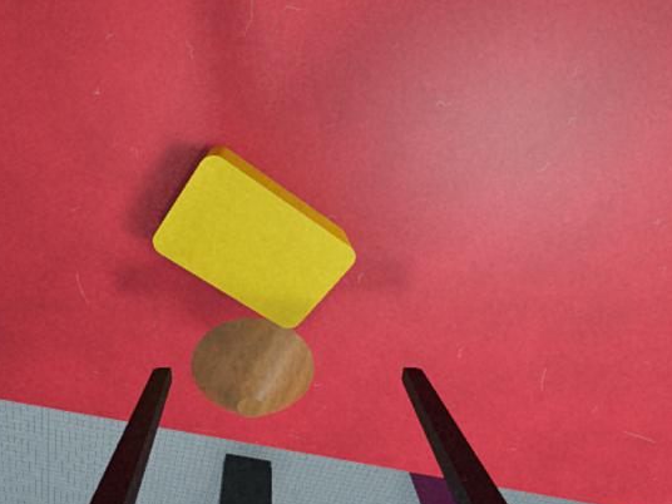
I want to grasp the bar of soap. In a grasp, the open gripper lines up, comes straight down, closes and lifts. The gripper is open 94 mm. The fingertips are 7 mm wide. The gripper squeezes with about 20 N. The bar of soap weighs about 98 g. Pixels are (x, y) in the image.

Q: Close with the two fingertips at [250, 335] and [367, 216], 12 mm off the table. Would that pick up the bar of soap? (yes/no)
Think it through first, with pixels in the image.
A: Way in: clear.
The fingers overlap it by 13 mm from their tips.
Width at the pads: 55 mm
Once gripped, the pads press on it head-on.
Weight: about 98 g
Center of mass: [255, 240], 35 mm horizontally from the middle of where it's gripped
The pads can hold that.
Answer: yes
